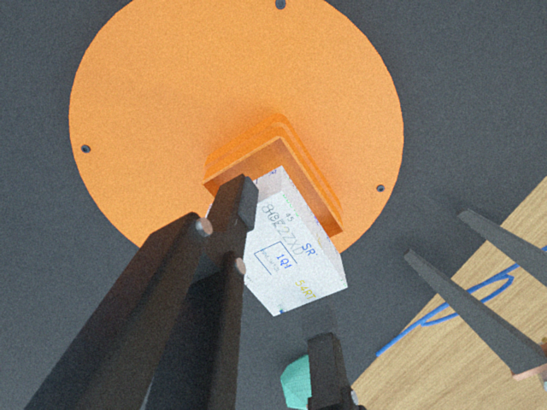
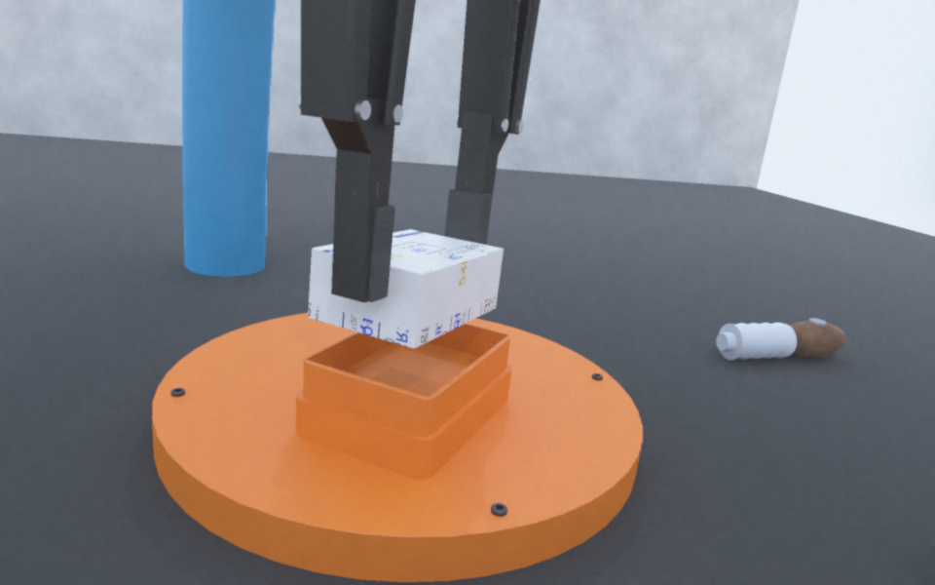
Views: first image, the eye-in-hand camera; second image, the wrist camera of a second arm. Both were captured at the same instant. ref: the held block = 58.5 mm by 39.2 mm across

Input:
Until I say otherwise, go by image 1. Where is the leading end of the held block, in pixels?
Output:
(277, 230)
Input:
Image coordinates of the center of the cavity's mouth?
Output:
(276, 209)
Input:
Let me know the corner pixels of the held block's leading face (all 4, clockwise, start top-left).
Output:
(209, 204), (281, 165), (339, 254), (274, 282)
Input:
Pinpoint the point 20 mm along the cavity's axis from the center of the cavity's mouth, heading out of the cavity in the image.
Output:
(276, 233)
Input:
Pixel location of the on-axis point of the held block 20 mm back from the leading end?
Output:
(277, 257)
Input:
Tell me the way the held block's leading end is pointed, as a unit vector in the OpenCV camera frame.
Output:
[0.02, -0.52, 0.86]
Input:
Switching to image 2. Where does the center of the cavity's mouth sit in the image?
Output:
(415, 346)
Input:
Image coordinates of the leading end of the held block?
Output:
(409, 313)
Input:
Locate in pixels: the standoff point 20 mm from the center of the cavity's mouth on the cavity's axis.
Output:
(419, 291)
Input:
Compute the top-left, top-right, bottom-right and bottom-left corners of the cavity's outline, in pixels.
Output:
(305, 359), (406, 308), (508, 334), (428, 397)
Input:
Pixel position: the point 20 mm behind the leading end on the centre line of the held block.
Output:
(414, 256)
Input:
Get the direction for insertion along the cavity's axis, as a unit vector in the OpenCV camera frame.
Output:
[-0.10, 0.95, 0.30]
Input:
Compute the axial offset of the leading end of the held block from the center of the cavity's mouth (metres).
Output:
0.0129 m
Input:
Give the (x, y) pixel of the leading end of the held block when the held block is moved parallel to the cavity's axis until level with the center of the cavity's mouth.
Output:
(406, 348)
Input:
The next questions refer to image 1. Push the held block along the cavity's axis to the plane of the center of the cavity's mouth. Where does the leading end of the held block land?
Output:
(277, 215)
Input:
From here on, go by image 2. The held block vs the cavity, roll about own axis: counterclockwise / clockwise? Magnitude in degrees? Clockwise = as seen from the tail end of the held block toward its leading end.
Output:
Clockwise, 1.4°
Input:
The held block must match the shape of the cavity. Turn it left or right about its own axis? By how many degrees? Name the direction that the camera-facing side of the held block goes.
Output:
Right, 1.4°
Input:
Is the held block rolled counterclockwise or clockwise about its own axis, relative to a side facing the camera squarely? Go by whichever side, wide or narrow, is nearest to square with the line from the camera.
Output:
Clockwise
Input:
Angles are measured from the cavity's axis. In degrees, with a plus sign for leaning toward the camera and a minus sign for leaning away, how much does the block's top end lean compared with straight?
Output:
-2.4°
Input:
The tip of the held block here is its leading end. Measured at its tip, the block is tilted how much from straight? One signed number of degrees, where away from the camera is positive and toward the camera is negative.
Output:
-2.4°
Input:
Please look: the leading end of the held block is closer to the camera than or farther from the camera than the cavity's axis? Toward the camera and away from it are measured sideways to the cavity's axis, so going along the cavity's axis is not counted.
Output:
Closer
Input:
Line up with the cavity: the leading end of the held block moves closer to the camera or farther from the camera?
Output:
Farther
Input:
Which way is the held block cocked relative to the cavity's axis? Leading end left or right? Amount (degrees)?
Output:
Left, 1.2°
